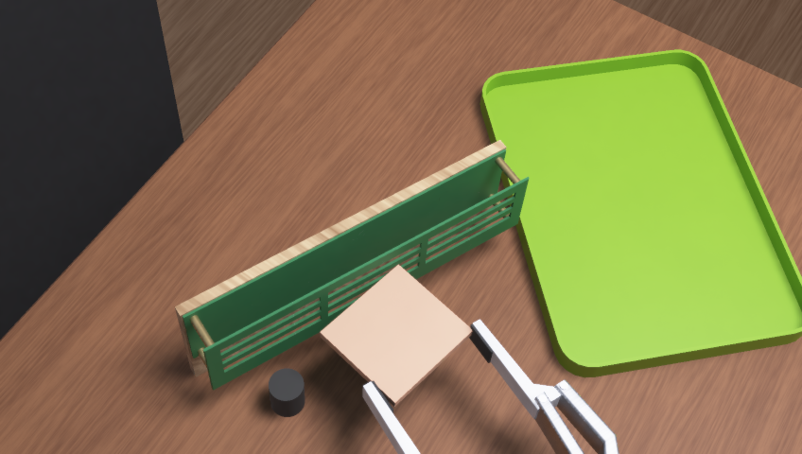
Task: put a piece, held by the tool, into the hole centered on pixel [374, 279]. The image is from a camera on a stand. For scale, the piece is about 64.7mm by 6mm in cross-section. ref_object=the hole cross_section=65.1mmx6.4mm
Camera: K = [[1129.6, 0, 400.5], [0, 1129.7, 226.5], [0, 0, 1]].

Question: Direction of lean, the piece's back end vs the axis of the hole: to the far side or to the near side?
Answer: Far side
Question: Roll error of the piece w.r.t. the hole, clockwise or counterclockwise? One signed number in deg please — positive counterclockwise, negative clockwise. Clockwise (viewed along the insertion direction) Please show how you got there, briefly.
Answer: Across its leading end, its midline runs from [319, 334] to [398, 266]
Matched to the hole, that would run from [319, 334] to [398, 266]
So it's rolled about 0°
Answer: 0
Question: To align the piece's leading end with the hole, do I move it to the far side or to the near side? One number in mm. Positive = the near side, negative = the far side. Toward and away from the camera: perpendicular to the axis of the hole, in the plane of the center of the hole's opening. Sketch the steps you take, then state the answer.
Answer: Leading end at [359, 299], hole at [374, 279]
Gap along the axis ≈ 7.3 mm
Pushed straight in, it lands at [353, 290]
Its miss has a component of 3.8 px to the near side
Scale that way ≈ 0.69 px/mm
Offset = 3.8 / 0.69 = 5.5 mm
Answer: -5.5
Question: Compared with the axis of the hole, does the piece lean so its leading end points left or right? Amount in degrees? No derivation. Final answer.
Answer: 12 deg left
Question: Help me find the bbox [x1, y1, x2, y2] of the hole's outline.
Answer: [328, 252, 420, 307]
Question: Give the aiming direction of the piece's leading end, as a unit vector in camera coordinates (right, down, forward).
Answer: [-0.71, -0.62, 0.33]
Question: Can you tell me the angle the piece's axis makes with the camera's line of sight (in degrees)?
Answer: 72
